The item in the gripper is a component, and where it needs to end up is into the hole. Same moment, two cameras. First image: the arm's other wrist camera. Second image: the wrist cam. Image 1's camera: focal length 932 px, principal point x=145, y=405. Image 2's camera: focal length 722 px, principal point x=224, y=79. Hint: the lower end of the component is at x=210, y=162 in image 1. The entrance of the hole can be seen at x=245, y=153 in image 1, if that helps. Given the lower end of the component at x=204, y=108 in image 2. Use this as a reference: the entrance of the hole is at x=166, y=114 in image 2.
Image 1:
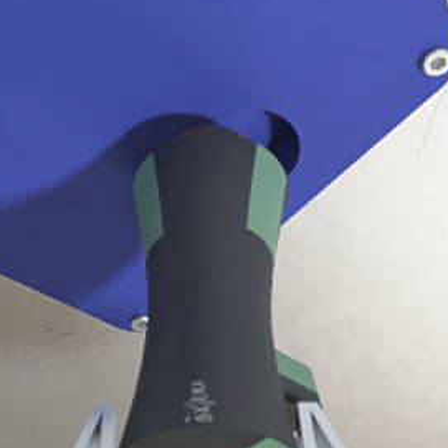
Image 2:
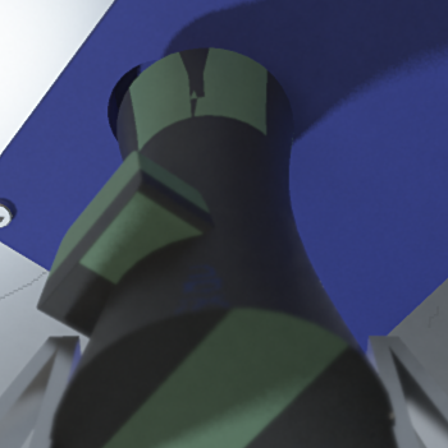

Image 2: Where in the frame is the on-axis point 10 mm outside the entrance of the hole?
x=161, y=140

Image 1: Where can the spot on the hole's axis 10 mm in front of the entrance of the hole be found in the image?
x=249, y=190

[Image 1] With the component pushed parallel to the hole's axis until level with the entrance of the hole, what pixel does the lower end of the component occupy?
x=210, y=160

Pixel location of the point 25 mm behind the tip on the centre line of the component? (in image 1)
x=209, y=259

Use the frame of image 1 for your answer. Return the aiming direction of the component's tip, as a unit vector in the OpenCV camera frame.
[0.04, -0.82, 0.57]

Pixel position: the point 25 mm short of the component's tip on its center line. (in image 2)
x=208, y=181

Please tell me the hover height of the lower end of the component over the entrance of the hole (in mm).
1

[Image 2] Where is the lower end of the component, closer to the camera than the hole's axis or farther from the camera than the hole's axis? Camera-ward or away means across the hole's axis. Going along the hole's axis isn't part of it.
Closer

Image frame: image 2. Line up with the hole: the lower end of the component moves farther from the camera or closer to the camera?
Farther

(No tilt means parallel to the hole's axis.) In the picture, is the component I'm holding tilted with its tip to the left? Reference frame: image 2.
Yes

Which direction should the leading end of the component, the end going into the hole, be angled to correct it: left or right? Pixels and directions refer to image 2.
right

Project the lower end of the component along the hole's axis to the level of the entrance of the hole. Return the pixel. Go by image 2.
x=204, y=107

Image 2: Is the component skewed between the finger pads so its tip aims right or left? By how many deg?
3° left
